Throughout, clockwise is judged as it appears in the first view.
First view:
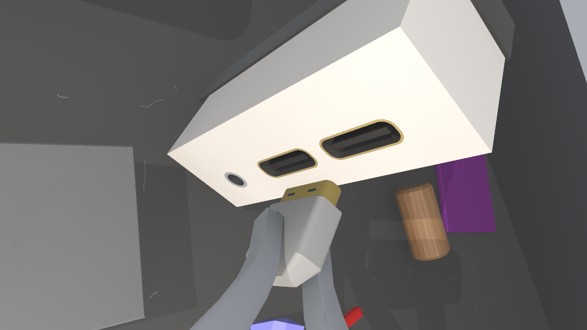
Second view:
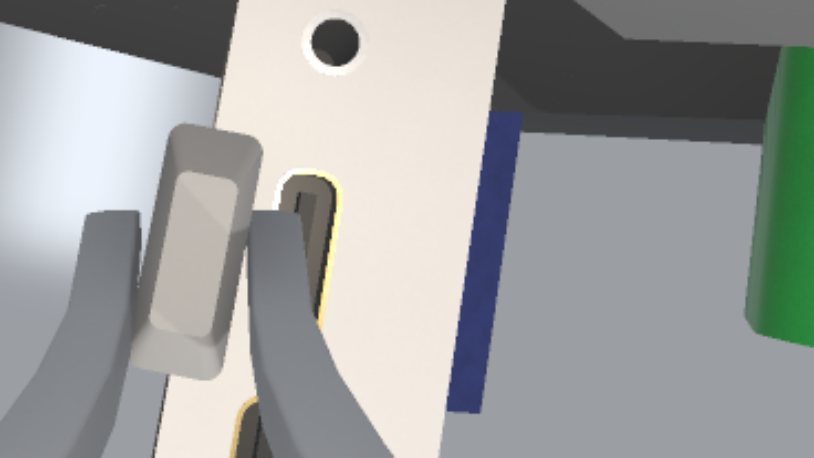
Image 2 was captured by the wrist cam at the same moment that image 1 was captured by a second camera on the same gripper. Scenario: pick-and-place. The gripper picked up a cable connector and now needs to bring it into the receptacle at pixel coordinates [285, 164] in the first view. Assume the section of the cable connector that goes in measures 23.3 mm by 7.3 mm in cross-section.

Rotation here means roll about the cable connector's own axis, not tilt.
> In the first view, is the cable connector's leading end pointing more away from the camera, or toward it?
Away
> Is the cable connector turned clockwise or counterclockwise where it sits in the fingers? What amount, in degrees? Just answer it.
Clockwise, 11.0 degrees
